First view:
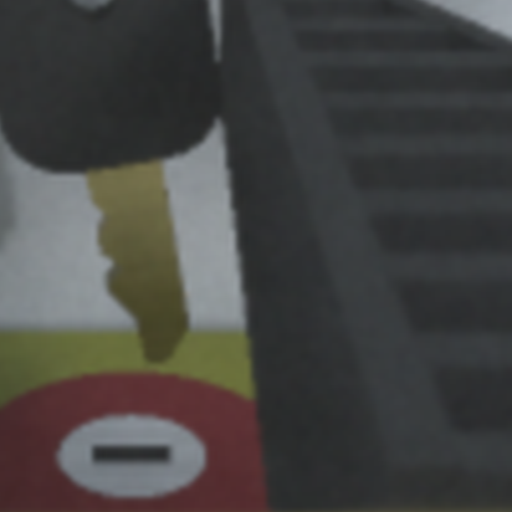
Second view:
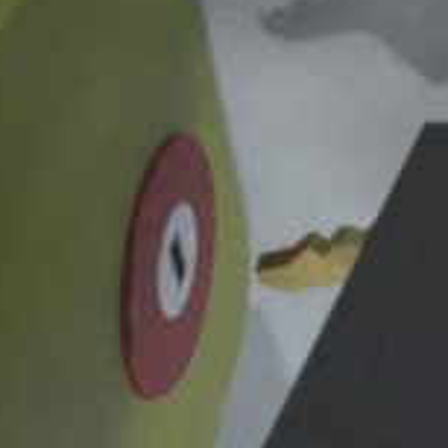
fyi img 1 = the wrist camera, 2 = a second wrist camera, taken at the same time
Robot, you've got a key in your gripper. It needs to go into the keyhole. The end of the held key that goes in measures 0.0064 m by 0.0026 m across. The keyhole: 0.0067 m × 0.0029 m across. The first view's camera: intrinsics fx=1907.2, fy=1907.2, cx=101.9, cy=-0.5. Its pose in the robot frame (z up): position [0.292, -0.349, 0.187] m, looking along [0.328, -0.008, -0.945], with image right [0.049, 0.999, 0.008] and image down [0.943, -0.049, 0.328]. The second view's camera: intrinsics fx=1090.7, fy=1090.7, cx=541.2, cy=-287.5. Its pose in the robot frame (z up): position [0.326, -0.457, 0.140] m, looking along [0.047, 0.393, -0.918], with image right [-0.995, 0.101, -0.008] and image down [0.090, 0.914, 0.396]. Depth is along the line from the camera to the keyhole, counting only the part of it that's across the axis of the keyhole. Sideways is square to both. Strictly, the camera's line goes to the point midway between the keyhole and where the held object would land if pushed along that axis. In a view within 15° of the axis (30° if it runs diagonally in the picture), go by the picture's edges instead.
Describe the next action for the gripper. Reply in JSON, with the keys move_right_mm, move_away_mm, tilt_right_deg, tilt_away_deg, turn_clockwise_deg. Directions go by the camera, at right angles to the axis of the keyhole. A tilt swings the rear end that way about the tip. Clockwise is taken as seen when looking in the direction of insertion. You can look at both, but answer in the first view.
{"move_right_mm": -2.0, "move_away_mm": -0.1, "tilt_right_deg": 10, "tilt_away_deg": -1, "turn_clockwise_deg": 0}
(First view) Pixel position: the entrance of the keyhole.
(132, 455)
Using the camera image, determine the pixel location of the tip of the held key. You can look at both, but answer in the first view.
(157, 355)
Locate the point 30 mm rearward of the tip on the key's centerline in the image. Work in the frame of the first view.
(96, 20)
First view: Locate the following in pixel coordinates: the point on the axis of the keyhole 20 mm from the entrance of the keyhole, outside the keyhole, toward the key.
(133, 243)
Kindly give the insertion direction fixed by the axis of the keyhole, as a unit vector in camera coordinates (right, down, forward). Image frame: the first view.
[0.00, 0.94, 0.33]
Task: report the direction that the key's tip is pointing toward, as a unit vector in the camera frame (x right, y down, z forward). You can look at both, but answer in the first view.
[0.17, 0.94, 0.31]
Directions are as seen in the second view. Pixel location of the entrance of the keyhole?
(177, 259)
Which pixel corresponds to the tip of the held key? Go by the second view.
(259, 268)
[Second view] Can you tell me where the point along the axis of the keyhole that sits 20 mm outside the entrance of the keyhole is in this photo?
(342, 254)
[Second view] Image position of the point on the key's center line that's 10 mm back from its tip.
(338, 255)
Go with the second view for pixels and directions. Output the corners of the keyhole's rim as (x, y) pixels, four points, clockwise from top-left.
(176, 229), (186, 268), (179, 289), (168, 249)
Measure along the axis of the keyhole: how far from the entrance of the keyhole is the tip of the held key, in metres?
0.0096 m
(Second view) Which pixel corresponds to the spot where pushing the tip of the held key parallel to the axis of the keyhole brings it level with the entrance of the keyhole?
(180, 271)
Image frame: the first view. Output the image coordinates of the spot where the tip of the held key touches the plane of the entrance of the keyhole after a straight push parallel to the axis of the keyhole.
(156, 455)
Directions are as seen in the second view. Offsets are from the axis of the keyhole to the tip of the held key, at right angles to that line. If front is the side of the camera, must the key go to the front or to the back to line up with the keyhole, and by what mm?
To the front, 1.6 mm.
